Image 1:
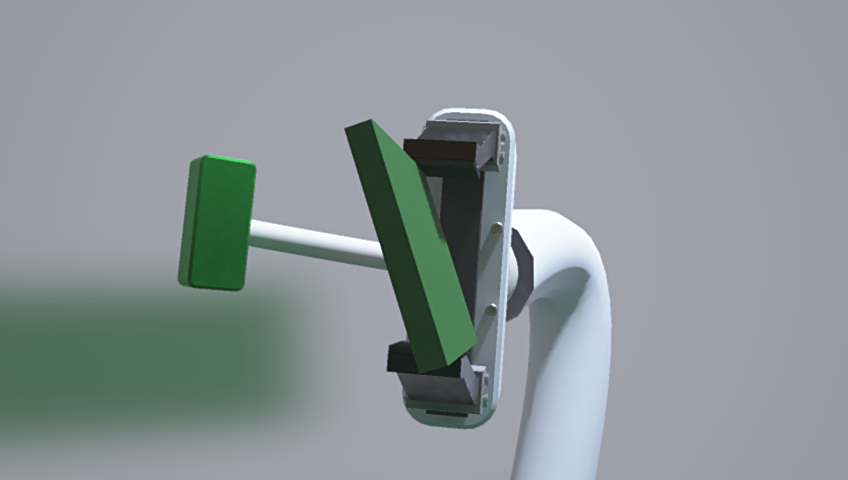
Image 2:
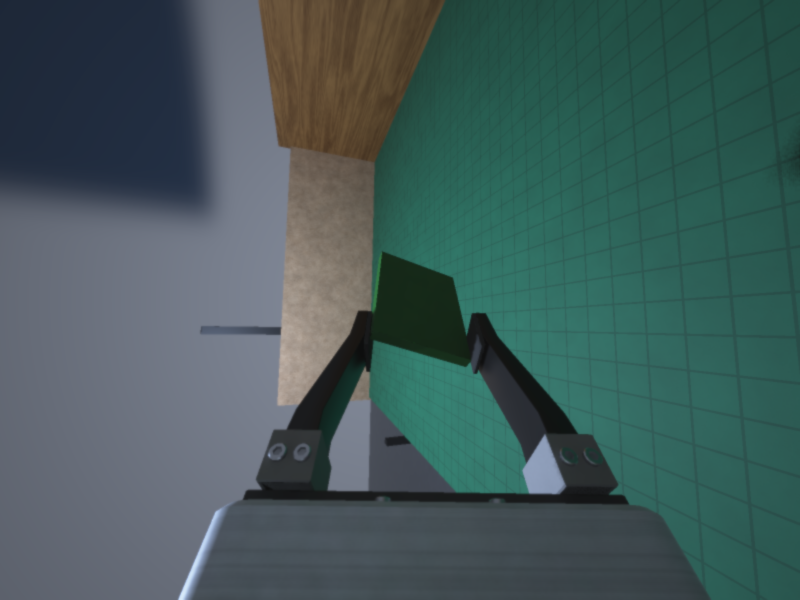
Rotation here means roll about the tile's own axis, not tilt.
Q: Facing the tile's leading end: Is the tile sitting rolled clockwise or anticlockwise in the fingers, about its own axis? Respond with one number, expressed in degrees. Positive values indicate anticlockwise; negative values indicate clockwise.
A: +21.6
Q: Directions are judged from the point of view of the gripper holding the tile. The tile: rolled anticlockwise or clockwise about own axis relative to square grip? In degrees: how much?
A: clockwise, 21.6 degrees
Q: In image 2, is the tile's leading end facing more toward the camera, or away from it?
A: away
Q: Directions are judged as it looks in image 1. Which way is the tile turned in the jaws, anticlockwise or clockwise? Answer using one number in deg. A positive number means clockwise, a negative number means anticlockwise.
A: -21.6
